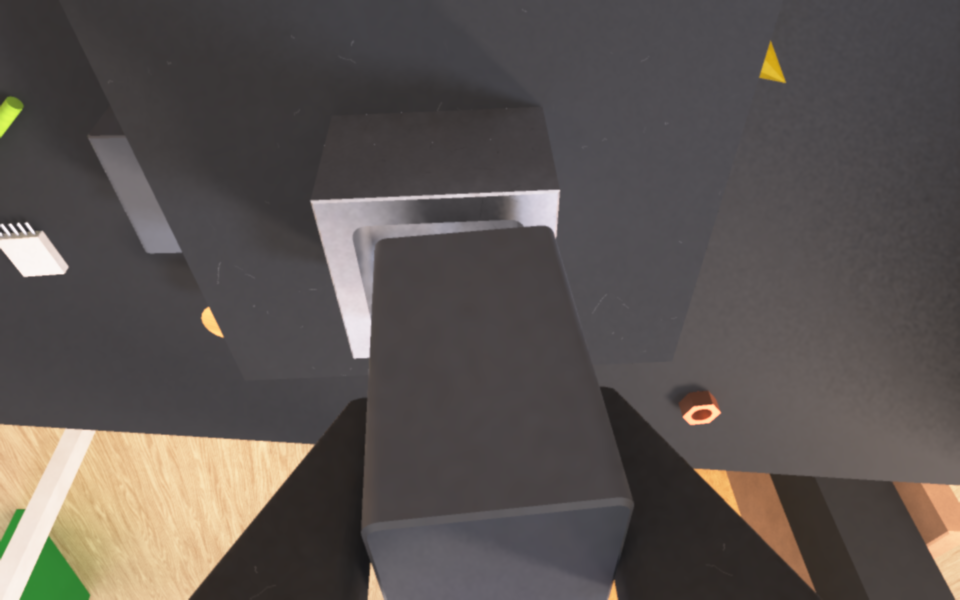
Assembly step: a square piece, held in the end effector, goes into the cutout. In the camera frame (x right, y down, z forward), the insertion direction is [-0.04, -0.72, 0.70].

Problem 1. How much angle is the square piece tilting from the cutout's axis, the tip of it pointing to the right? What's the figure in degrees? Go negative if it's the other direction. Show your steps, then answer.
Tip at (468, 296)
50 mm back along its center line: (499, 565)
If it were straight, that would be at (476, 574)
The difference has a component of 22.5 px to the right
At about 7.88 px/mm, that's 22.5 / 7.88 = 2.9 mm
Its rear end leans asin(2.9 / 50) = 3° that way, so its tip points to the left
Final answer: -3
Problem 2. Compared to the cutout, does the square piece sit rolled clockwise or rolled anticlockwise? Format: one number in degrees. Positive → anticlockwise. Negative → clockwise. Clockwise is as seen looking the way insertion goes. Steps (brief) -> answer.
Across its tip, its midline runs from (388, 303) to (546, 289)
Matched to the cutout, that would run from (388, 303) to (546, 289)
So it's rolled about 0°
Final answer: 0
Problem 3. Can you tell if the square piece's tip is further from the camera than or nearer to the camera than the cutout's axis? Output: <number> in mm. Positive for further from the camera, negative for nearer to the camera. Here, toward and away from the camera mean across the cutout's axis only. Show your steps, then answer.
Tip at (468, 296), cutout at (443, 285)
Gap along the axis ≈ 7.6 mm
Pushed straight in, it lands at (467, 267)
Its miss has a component of 17.5 px nearer to the camera
Scale that way ≈ 3.72 px/mm
Offset = 17.5 / 3.72 = 4.7 mm
Final answer: -4.7
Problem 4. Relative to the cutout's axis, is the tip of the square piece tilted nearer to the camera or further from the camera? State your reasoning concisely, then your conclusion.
If it were straight, the square piece would be seen about 45° from end-on
It's seen about 43° from end-on
Its rear end leans 45 - 43 = 2° nearer to the camera, so its tip points further from the camera
Final answer: Further
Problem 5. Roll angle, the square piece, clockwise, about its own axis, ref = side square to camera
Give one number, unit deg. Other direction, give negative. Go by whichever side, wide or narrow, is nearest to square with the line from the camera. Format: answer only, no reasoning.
2
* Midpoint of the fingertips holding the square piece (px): (482, 400)
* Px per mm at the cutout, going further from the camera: 3.6
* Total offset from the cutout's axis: 6.6 mm
